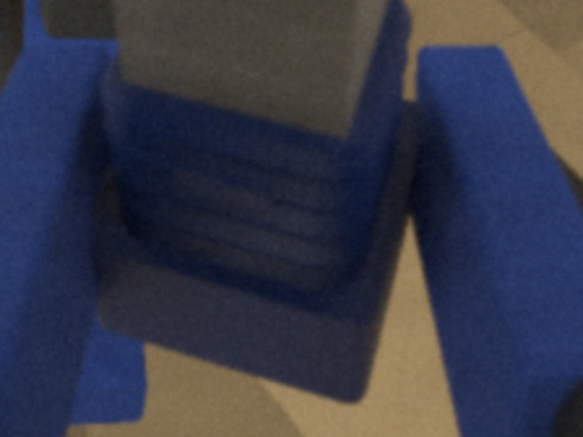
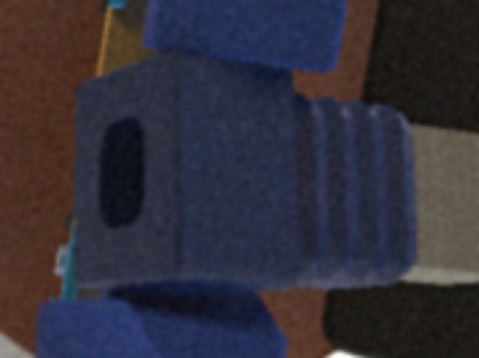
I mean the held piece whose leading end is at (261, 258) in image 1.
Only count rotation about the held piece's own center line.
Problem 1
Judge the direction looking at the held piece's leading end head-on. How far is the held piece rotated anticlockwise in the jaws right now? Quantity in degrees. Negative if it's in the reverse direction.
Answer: 17
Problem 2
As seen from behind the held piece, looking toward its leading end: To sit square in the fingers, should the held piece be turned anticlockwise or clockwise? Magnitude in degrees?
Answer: 17 degrees anticlockwise
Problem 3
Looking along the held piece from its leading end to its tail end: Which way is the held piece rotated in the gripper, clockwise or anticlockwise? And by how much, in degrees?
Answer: 17 degrees anticlockwise
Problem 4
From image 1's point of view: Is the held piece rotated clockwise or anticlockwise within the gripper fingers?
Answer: clockwise
